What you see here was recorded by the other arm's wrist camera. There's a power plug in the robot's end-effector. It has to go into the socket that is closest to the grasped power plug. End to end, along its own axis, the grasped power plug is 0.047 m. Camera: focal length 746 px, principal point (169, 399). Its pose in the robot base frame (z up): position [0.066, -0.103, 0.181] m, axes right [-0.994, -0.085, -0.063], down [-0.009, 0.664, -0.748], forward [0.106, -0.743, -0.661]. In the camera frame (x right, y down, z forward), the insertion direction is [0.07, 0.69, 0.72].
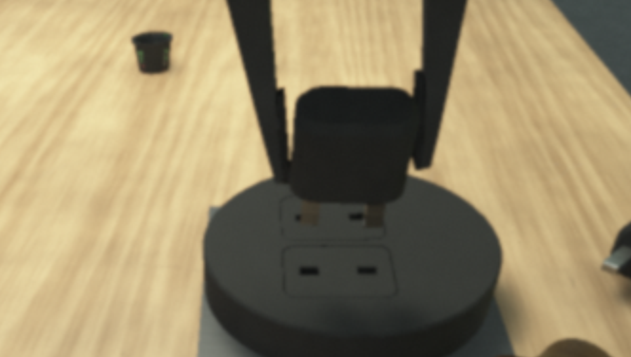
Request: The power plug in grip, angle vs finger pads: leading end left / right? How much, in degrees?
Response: 7° left

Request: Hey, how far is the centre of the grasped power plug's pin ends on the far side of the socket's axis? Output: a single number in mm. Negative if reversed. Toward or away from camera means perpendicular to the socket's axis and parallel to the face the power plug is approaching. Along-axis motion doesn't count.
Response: -5.3

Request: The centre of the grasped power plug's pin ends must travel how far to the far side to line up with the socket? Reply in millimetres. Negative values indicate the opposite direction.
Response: 5.3

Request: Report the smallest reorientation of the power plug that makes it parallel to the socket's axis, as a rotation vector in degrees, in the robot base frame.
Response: [8, 0, 0]

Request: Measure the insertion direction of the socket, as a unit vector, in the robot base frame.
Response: [0.00, -0.08, -1.00]

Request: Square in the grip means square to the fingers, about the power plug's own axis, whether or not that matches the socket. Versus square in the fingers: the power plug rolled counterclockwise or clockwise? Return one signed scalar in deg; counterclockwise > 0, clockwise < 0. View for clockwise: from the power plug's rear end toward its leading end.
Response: -3

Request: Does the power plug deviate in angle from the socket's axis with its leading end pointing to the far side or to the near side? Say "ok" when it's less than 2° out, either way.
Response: far side

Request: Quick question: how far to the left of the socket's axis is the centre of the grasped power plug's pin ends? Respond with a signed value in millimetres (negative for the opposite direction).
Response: 1.0

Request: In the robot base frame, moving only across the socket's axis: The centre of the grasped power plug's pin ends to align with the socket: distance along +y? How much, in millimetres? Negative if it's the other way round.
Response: -5.1

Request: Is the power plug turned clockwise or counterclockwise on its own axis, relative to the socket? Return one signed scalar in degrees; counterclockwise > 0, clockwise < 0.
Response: -5

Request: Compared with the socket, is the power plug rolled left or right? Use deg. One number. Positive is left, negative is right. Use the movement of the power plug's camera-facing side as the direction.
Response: 5
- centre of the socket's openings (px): (338, 270)
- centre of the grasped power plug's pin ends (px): (340, 223)
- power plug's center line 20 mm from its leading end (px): (346, 177)
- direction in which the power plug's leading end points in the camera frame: [0.08, 0.58, 0.81]
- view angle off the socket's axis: 54°

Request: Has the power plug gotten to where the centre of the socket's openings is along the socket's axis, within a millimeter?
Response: no
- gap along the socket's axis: 24.4 mm
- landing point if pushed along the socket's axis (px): (334, 278)
